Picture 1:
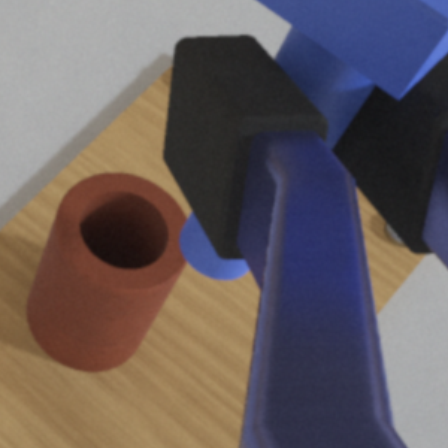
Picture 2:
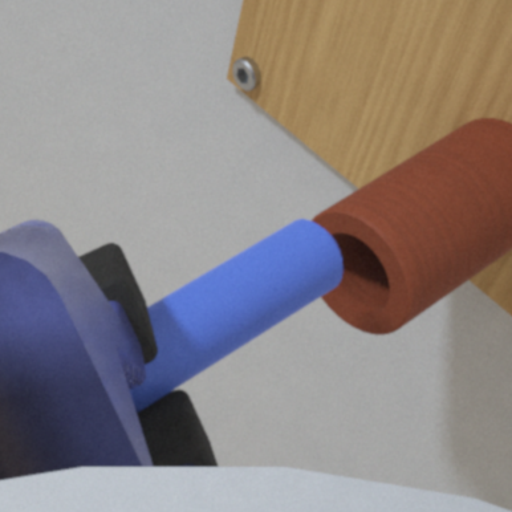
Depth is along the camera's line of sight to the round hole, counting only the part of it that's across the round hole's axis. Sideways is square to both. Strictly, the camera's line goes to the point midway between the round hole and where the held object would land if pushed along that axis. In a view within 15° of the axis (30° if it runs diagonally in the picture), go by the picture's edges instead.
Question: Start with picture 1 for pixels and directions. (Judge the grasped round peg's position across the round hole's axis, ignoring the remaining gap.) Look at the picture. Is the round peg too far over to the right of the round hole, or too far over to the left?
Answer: right
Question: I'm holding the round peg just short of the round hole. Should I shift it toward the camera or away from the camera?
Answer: I should shift it away from the camera.
